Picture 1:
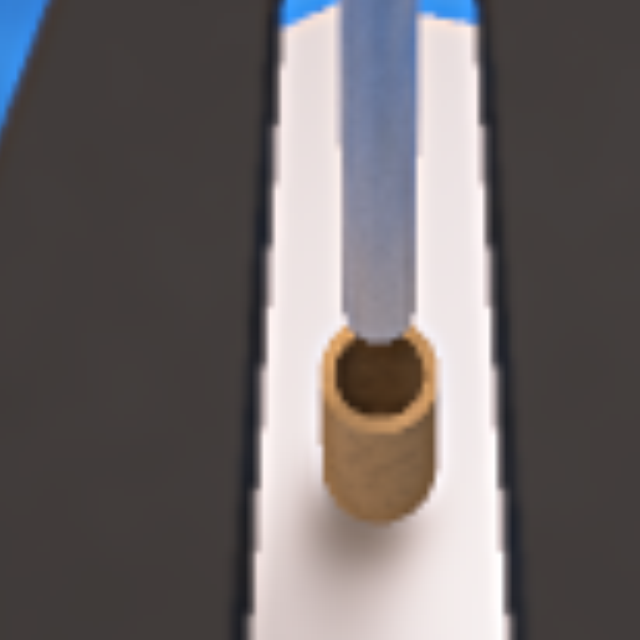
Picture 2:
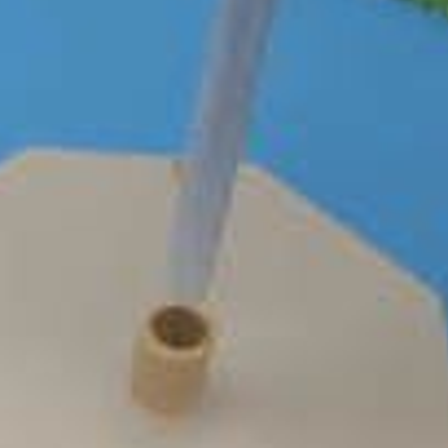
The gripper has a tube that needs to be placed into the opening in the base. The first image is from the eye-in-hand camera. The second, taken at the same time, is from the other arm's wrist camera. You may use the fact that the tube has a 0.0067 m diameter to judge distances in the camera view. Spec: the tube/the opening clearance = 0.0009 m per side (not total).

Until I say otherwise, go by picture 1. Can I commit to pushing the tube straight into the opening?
Yes. It's lined up and straight, so guide it straight in.
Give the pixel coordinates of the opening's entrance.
[379, 373]
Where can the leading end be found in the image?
[379, 306]
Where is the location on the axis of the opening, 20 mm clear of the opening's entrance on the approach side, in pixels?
[379, 233]
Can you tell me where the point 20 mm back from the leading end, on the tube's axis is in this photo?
[379, 160]
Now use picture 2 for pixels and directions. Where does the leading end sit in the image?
[184, 285]
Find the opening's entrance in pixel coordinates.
[178, 327]
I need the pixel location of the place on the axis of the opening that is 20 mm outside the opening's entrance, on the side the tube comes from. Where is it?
[201, 227]
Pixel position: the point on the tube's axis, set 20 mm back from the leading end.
[208, 176]
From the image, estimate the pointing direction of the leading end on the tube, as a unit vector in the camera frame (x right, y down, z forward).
[-0.05, 0.61, 0.79]
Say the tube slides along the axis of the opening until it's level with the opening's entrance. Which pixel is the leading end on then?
[174, 328]
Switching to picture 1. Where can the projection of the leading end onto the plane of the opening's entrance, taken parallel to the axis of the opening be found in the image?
[379, 367]
